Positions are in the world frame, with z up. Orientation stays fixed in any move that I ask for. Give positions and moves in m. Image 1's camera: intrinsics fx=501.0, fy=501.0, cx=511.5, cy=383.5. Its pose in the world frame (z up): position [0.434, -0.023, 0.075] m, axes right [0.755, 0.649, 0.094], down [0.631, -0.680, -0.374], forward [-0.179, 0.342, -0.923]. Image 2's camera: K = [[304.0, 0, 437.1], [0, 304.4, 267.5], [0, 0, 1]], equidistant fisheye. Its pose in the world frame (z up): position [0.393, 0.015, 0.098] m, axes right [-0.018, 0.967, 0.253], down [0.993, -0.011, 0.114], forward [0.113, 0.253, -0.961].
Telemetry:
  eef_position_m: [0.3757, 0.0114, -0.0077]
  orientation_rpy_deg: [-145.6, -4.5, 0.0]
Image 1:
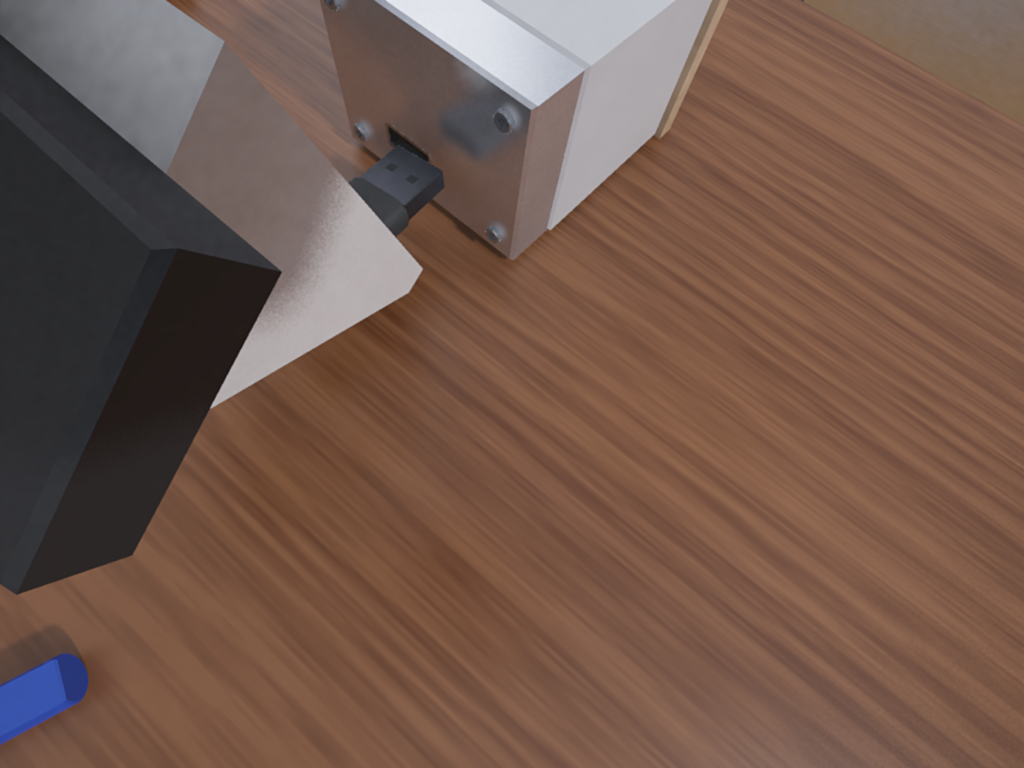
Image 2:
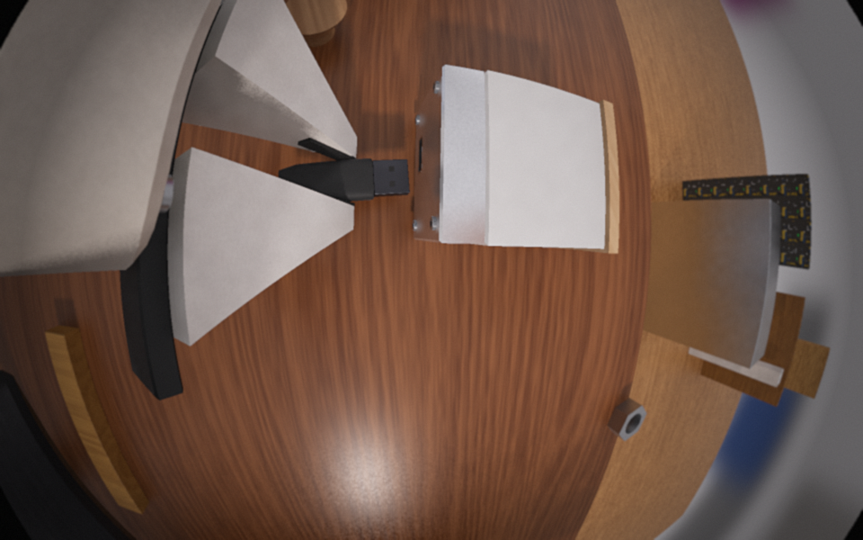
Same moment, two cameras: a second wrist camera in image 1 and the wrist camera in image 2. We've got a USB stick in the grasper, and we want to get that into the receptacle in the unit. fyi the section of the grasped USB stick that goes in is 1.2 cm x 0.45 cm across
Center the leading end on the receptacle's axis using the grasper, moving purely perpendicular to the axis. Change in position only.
[-0.0099, 0.0000, -0.0061]

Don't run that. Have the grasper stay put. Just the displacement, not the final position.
[0.0000, 0.0000, 0.0000]
